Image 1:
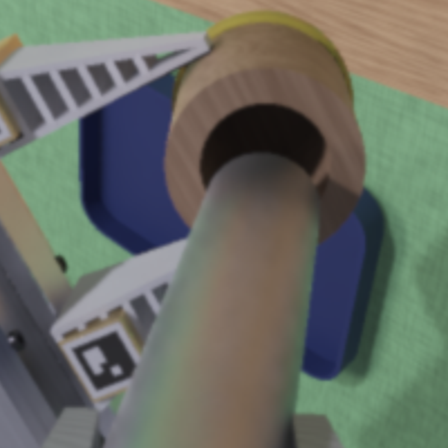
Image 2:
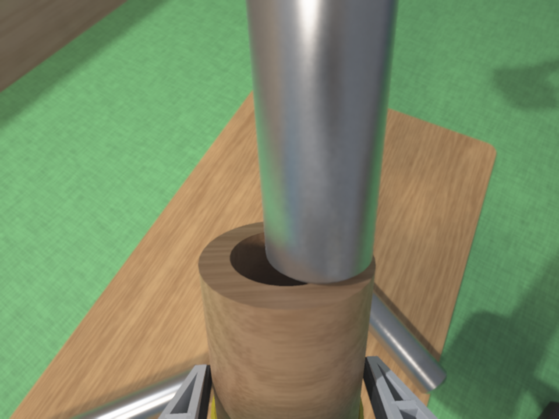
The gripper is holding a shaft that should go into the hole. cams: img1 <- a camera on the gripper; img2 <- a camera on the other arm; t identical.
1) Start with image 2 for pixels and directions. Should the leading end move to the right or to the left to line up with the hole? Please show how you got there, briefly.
Leading end at [318, 256], hole at [286, 253]
Gap along the axis ≈ 1.0 mm
Pushed straight in, it lands at [318, 260]
Its miss has a component of 31.9 px to the right
Scale that way ≈ 4.55 px/mm
Offset = 31.9 / 4.55 = 7.0 mm
Final answer: left
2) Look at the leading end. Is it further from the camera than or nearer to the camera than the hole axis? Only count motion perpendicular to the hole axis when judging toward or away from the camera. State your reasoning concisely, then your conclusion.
Image 2: leading end at [318, 256], hole at [286, 253]
Image 1: leading end at [263, 204], hole at [265, 166]
Let g be the gap along the axis, d the offset away from image 2's camera, and s the offset to the right in image 2
s ≈ 7.0 mm
In image 2 it looks -0.6 mm out along the axis: 0.87 g + 0.49 d - 0.03 s = -0.6
In image 1 it looks -0.6 mm across the axis (right is positive): 0.96 d + 0.29 s = -0.6
Solving: g = 1.1 mm, d = -2.7 mm
Final answer: nearer
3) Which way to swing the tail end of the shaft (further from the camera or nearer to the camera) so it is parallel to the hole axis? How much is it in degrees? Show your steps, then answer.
Leading end at [318, 256]
30 mm back along its center line: [319, 111]
If it were straight, that would be at [323, 109]
The difference has a component of 1.3 px nearer to the camera
At about 0.48 px/mm, that's 1.3 / 0.48 = 2.7 mm
Its tail end leans asin(2.7 / 30) = 5° that way, so its leading end points further from the camera
Final answer: 5° further
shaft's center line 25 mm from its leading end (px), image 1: [251, 251]
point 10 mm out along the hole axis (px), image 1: [265, 182]
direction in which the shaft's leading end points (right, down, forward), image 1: [0.15, -0.32, 0.93]
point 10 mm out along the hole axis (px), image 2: [286, 212]
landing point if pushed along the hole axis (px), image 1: [263, 203]
